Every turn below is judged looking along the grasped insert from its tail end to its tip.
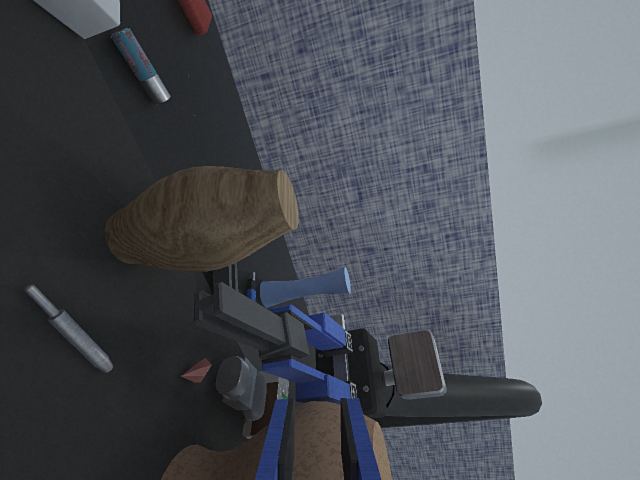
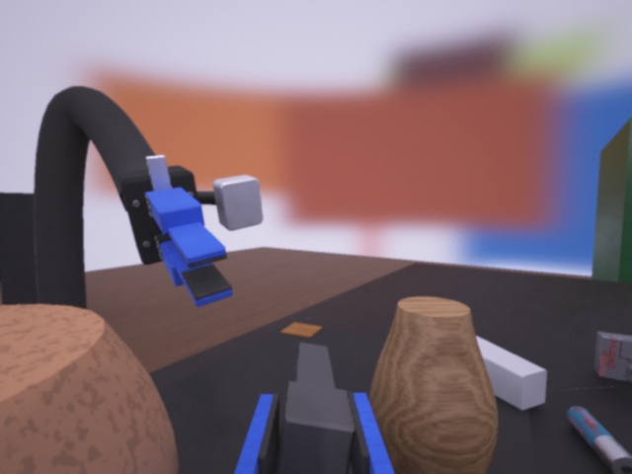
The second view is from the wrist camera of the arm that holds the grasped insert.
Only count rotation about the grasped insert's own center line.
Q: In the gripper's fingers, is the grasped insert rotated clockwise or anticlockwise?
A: Clockwise
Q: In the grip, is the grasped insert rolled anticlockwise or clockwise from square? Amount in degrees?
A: Clockwise, 10°
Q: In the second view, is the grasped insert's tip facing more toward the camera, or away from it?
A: Away
